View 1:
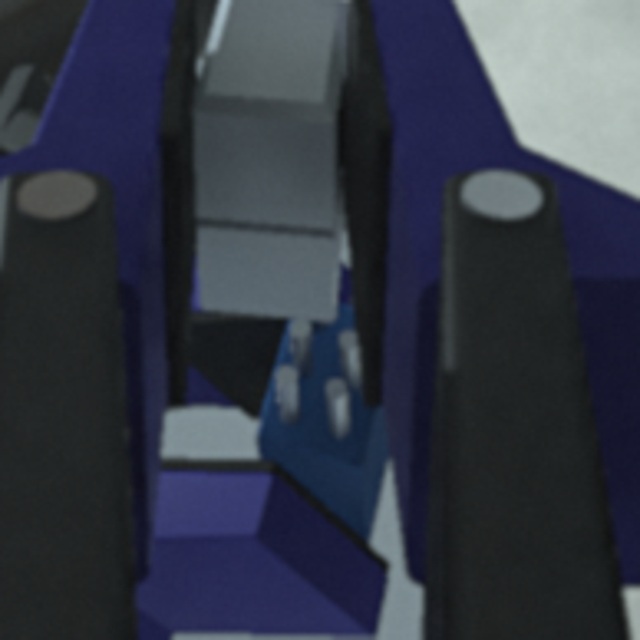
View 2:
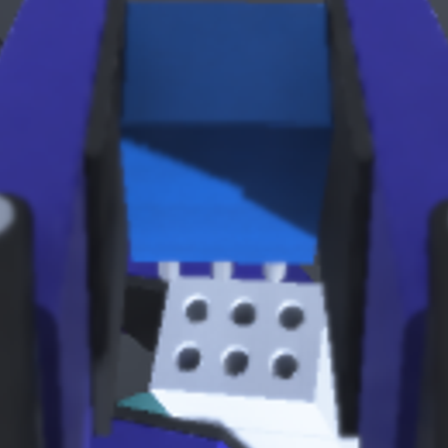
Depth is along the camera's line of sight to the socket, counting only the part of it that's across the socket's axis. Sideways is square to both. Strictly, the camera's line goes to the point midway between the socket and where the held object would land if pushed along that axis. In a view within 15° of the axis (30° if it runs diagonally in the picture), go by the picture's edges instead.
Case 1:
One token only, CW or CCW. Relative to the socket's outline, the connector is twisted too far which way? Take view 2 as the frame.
CCW
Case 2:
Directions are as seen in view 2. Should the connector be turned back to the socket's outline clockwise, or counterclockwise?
clockwise
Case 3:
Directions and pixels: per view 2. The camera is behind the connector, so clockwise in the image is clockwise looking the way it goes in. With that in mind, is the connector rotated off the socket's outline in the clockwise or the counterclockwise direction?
It's rotated off in the counterclockwise direction.
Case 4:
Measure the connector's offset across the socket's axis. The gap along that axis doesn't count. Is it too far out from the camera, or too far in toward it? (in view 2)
Too far out from the camera, 3 mm.
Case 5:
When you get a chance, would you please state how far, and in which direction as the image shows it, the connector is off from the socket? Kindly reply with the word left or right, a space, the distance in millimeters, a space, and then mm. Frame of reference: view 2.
right 3 mm
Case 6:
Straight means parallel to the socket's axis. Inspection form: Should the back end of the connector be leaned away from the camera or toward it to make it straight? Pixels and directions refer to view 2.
The back end should be leaned 8.7° away from the camera.
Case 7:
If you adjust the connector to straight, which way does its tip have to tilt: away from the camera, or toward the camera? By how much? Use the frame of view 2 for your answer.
Toward the camera, 8.7 degrees
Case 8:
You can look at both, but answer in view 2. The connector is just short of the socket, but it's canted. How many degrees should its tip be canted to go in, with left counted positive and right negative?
-12.3°
